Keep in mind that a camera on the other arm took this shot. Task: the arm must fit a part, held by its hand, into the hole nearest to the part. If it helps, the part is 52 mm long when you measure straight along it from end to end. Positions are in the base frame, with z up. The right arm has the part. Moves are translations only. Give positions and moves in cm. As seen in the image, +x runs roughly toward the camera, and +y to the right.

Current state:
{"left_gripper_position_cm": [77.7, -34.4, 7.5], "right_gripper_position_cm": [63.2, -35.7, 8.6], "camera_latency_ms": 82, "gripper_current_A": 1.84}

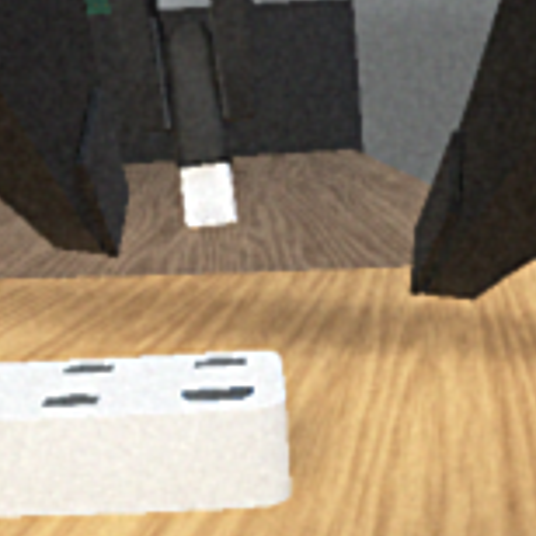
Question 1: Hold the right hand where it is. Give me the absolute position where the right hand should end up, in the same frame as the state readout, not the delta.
[63.2, -35.7, 8.6]
